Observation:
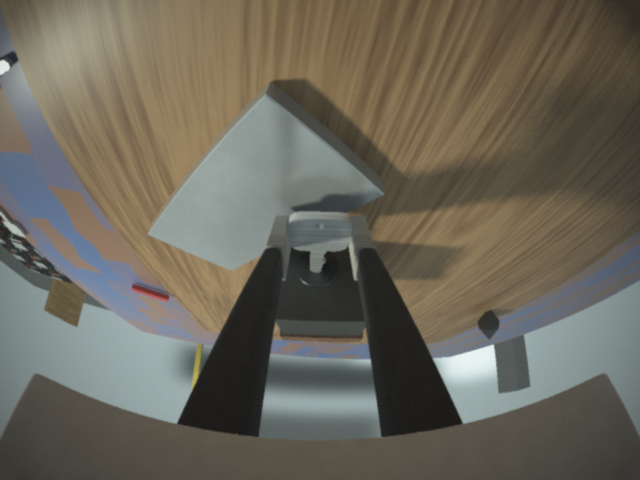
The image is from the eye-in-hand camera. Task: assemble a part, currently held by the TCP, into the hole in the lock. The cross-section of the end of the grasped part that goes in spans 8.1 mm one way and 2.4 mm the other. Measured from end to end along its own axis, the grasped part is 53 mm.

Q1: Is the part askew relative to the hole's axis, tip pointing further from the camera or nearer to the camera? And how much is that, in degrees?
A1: 0 deg
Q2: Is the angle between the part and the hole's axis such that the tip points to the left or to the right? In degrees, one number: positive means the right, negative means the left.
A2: -2
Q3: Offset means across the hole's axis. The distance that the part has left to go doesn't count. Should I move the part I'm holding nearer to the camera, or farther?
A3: I should move it farther.
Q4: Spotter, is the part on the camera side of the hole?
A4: Yes
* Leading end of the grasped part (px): (317,270)
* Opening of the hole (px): (317,267)
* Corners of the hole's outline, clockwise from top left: (309,264), (325,264), (325,269), (309,269)
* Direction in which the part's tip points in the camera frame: [-0.04, 0.51, 0.86]
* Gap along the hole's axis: 0.2 mm
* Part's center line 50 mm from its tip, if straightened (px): (316,218)
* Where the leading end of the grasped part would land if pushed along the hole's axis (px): (317,270)
